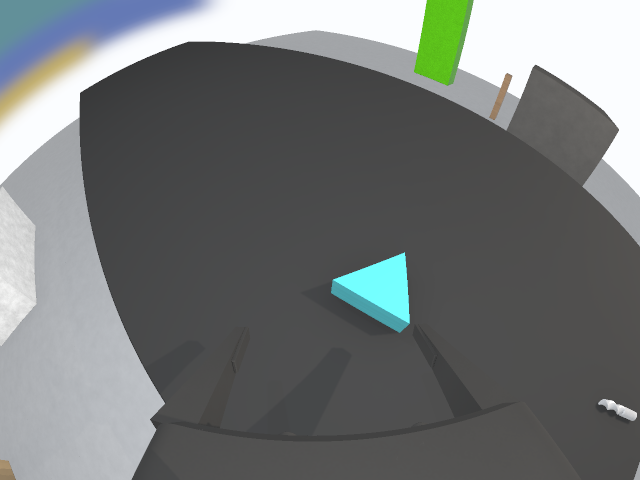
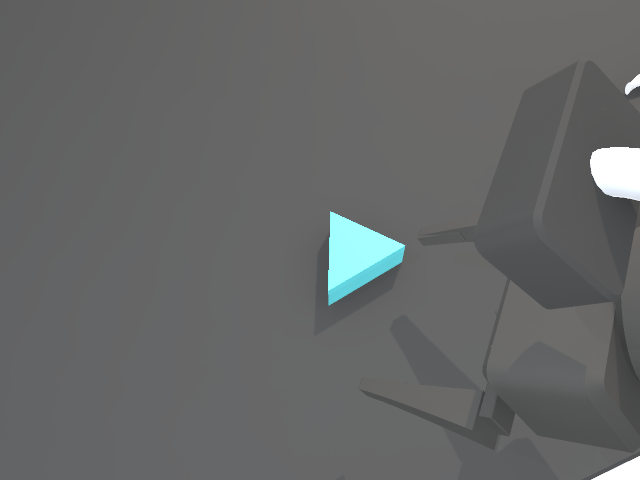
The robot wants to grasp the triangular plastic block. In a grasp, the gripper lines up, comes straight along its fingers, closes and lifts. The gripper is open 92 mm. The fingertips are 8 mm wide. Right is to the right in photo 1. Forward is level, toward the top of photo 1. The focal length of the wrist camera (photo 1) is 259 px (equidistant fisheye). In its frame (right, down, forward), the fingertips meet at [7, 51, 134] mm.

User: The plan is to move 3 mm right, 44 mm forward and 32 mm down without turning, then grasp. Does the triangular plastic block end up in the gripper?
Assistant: No.

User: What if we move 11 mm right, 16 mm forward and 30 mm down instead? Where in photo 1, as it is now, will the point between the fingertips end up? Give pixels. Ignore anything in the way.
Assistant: [346, 322]

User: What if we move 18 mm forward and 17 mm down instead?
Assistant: [330, 313]
